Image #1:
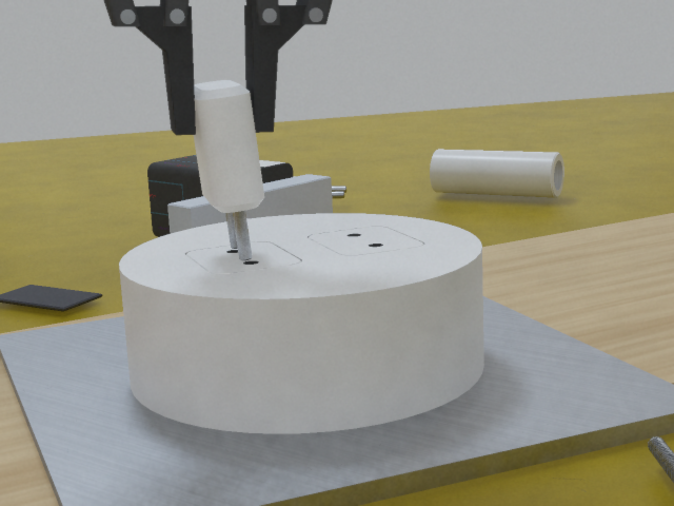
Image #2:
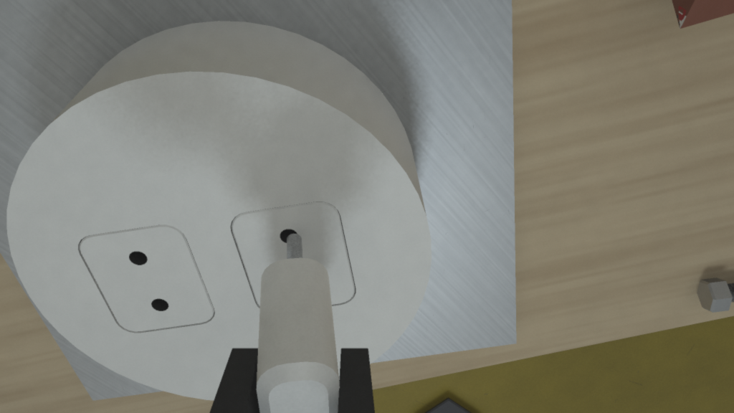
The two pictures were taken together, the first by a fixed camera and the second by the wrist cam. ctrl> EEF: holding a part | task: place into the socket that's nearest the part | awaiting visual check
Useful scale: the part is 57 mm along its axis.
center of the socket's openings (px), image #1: (242, 256)
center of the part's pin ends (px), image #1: (241, 253)
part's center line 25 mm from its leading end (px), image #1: (230, 181)
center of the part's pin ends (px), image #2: (296, 263)
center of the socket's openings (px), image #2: (295, 261)
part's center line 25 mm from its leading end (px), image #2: (298, 323)
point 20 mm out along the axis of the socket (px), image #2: (291, 307)
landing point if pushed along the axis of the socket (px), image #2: (296, 261)
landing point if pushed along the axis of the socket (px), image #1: (241, 256)
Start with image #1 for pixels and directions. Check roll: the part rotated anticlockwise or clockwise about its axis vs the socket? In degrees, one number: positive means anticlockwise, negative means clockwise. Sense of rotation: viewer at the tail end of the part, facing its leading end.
-8
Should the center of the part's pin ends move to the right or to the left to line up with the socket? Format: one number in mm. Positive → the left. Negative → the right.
-0.2
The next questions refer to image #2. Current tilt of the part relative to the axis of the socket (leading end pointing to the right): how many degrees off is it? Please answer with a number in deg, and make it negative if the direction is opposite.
-4
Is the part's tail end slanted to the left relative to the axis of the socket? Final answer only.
no
